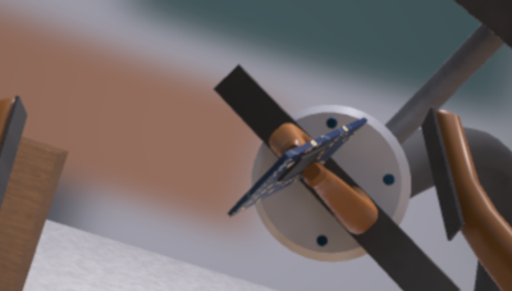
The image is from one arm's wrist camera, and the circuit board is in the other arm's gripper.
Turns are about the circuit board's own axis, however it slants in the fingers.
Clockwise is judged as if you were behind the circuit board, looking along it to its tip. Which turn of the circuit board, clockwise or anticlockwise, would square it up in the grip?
Clockwise
